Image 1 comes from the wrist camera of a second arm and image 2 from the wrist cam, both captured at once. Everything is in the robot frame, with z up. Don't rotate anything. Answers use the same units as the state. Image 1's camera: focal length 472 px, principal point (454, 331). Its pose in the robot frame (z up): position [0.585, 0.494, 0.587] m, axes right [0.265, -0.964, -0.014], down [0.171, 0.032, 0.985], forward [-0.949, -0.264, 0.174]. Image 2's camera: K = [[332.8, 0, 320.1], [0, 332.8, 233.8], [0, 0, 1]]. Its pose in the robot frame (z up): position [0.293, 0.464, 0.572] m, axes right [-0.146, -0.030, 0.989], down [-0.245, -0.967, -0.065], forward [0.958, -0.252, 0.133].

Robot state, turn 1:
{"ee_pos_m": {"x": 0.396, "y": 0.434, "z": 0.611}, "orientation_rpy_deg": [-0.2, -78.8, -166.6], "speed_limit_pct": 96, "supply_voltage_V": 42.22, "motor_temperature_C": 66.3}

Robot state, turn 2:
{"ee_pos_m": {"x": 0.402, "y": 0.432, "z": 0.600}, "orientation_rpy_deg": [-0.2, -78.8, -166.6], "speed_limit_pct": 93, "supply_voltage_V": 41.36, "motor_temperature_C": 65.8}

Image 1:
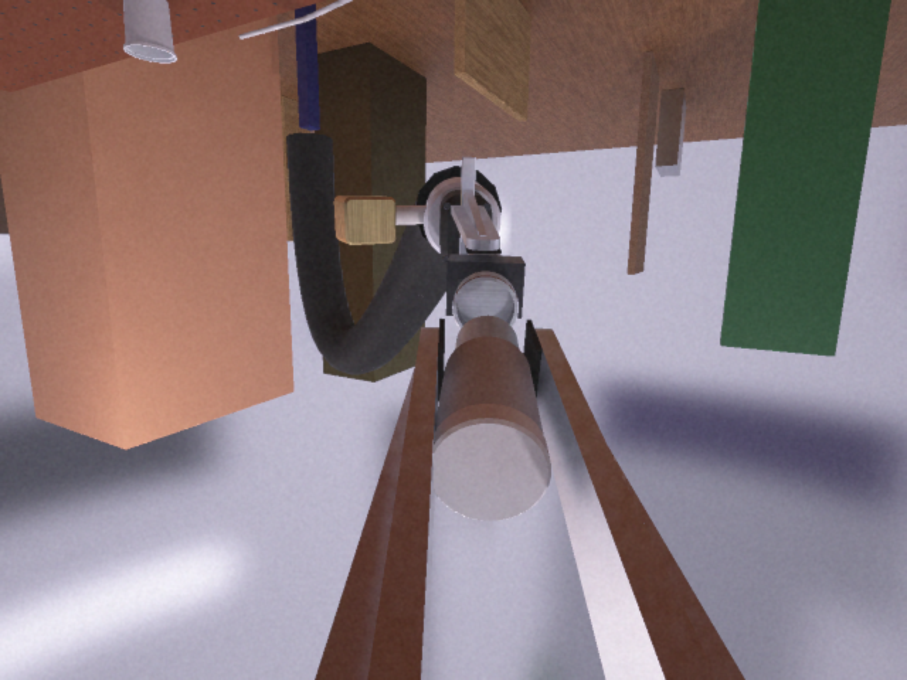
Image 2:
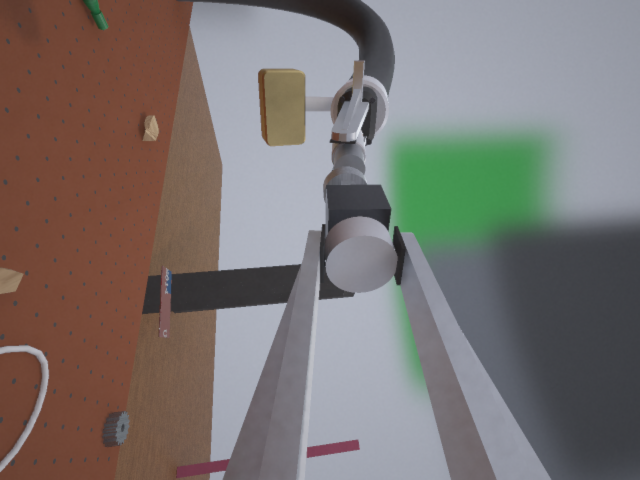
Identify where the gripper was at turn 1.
{"x": 0.396, "y": 0.434, "z": 0.611}
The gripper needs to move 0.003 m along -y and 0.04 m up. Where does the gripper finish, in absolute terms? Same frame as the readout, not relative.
{"x": 0.402, "y": 0.429, "z": 0.640}
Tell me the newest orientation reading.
[-0.2, -78.8, -166.6]
